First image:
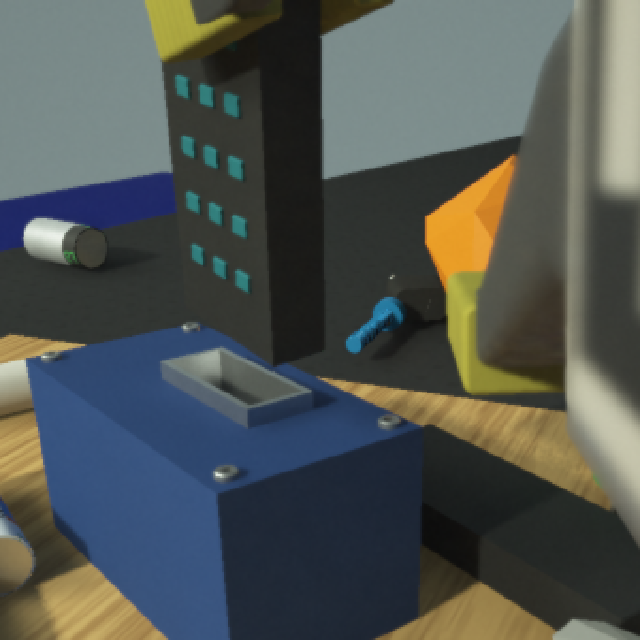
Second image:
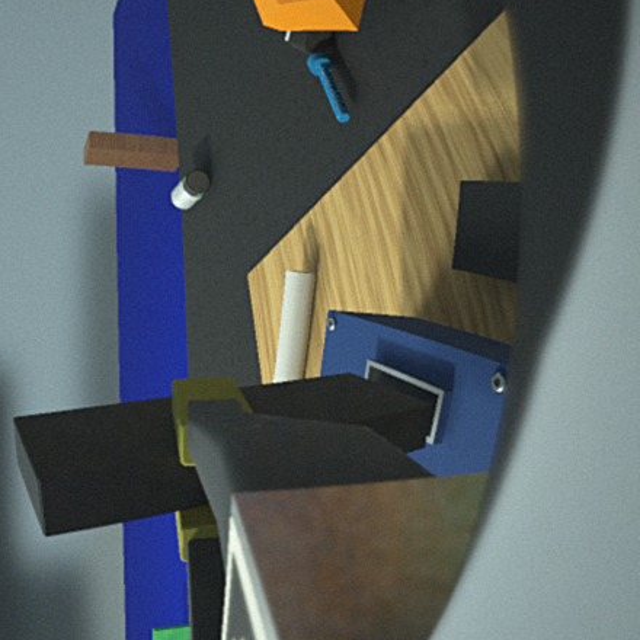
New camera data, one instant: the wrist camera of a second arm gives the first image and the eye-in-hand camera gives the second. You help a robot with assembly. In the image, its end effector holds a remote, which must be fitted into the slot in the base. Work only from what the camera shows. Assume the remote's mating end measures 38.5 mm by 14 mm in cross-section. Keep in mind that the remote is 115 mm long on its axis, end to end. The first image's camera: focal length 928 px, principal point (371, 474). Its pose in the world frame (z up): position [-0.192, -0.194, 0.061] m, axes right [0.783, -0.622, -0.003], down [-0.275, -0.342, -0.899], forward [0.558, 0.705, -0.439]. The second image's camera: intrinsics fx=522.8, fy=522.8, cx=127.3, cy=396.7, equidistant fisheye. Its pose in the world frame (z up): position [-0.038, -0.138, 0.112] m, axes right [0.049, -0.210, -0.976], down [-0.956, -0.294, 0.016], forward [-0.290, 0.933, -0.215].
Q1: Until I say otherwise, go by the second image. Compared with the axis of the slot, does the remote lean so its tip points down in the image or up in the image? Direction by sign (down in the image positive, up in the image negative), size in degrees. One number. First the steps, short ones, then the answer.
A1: Tip at (386, 407)
50 mm back along its center line: (263, 431)
If it were straight, that would be at (253, 411)
The difference has a component of 19.3 px down in the image
At about 3.56 px/mm, that's 19.3 / 3.56 = 5.4 mm
Its rear end leans asin(5.4 / 50) = 6° that way, so its tip points up in the image
Final answer: -6

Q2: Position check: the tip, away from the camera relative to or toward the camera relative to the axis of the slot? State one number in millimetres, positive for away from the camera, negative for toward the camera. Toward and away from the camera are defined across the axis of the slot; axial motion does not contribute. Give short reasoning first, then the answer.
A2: The second image: tip at (386, 407), slot at (398, 398)
The first image: tip at (253, 329), slot at (233, 375)
Let g be the gap along the axis, d the offset away from the second image's camera, and s the offset downward in the second image
s ≈ 2.8 mm
In the second image it looks 4.0 mm out along the axis: 0.74 g + 0.67 d - 0.01 s = 4.0
In the first image it looks 5.4 mm across the axis (right is positive): -0.74 d - 0.67 s = 5.4
Solving: g = 14.3 mm, d = -9.8 mm
Final answer: -9.8

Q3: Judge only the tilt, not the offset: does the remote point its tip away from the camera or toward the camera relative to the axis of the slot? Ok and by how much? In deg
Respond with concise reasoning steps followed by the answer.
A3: Tip at (386, 407)
50 mm back along its center line: (263, 431)
If it were straight, that would be at (253, 411)
The difference has a component of 7.5 px toward the camera
At about 1.59 px/mm, that's 7.5 / 1.59 = 4.7 mm
Its rear end leans asin(4.7 / 50) = 5° that way, so its tip points away from the camera
Final answer: 5° away
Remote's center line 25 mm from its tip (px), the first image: (246, 226)
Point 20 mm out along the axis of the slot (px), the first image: (227, 297)
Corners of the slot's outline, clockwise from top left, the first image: (169, 361), (219, 350), (302, 390), (249, 405)
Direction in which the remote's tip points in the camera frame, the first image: [-0.02, 0.83, 0.56]
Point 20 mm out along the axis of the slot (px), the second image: (355, 399)
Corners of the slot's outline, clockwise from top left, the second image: (369, 365), (439, 394), (430, 437), (363, 402)
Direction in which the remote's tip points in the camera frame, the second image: [0.94, -0.12, 0.31]
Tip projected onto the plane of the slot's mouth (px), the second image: (416, 406)
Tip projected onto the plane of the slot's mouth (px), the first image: (256, 386)

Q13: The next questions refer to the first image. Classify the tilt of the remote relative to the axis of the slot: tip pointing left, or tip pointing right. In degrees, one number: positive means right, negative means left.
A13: 0

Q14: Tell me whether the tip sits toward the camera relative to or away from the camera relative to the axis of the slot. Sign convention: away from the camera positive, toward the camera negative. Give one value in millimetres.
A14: -8.5
